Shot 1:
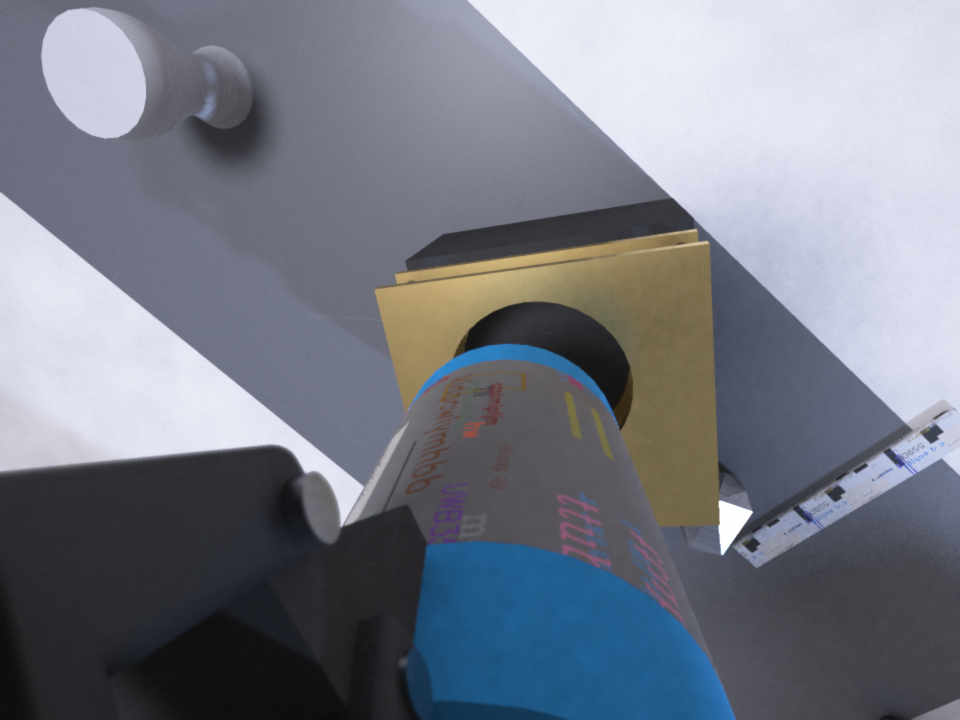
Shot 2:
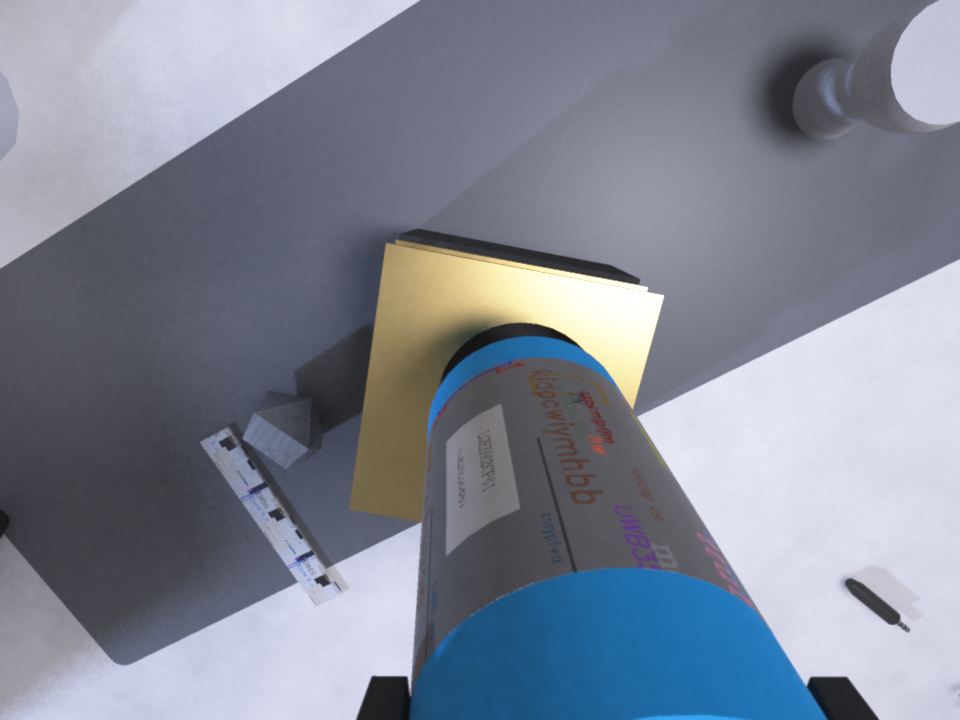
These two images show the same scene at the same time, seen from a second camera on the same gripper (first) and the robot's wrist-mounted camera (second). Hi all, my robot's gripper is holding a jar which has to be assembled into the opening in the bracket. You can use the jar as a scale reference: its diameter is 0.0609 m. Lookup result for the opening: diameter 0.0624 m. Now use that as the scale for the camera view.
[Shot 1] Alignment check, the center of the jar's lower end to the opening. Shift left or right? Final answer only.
Right
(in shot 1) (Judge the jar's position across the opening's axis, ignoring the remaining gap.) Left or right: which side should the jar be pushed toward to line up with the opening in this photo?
right
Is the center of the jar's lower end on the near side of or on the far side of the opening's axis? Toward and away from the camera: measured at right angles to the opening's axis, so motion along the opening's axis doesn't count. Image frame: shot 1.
Far side
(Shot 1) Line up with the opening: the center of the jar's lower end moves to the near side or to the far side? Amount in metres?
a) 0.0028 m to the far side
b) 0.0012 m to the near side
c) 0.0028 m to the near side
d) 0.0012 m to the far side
c
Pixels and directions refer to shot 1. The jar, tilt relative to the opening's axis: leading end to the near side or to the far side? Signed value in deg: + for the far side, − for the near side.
8
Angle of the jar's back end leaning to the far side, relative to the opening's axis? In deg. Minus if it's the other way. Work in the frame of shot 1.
-8
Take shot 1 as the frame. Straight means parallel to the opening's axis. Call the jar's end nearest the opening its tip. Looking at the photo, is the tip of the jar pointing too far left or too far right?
It's pointing too far left.
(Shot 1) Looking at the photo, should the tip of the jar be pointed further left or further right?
It should be pointed further right.
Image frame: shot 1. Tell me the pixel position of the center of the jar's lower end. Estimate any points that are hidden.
(509, 444)
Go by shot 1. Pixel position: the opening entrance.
(538, 389)
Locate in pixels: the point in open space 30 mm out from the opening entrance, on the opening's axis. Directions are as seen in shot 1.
(528, 433)
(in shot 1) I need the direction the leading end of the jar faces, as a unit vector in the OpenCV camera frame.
[0.08, -0.27, 0.96]
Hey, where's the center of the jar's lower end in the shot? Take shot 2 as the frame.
(525, 424)
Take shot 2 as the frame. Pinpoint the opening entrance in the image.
(519, 404)
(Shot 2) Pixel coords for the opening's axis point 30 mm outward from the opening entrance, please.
(524, 435)
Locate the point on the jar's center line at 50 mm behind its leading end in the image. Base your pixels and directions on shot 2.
(552, 531)
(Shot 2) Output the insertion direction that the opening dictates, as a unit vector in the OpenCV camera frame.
[0.02, -0.26, 0.97]
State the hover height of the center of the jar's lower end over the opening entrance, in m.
0.0339 m
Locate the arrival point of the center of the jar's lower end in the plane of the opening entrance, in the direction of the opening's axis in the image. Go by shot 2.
(520, 390)
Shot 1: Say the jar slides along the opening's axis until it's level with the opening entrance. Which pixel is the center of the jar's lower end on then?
(523, 393)
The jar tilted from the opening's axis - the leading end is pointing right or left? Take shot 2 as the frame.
Left
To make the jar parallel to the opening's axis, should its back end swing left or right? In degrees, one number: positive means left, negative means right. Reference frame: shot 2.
3
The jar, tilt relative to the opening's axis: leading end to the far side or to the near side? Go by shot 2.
Near side
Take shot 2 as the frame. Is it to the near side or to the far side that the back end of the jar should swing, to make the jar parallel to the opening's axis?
Near side
